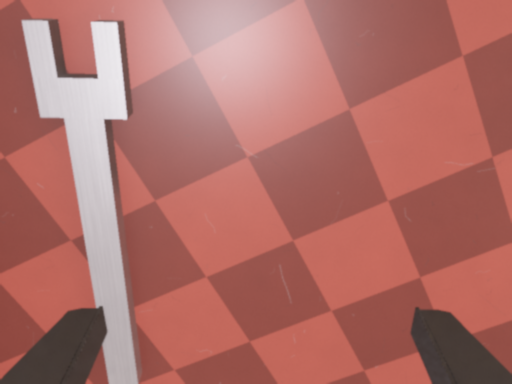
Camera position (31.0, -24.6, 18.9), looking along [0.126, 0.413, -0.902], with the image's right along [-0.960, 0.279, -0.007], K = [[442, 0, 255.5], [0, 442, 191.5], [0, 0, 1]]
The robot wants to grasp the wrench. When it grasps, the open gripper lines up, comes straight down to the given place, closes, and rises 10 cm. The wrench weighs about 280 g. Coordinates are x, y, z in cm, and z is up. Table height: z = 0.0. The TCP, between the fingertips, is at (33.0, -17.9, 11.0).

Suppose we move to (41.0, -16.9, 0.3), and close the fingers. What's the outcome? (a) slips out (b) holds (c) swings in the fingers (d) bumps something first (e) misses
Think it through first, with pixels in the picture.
Open fingertips: (31, 215) and (177, 216)
Their height above the table: 0.3 cm
Way in: clear.
The fingers overlap it by 0.7 cm from their tips.
Width at the pads: 1.6 cm
Once gripped, the pads press on it head-on.
Weight: about 280 g
Center of mass: (103, 220), 0.1 cm horizontally from the middle of where it's gripped
The pads can hold that.
Answer: b
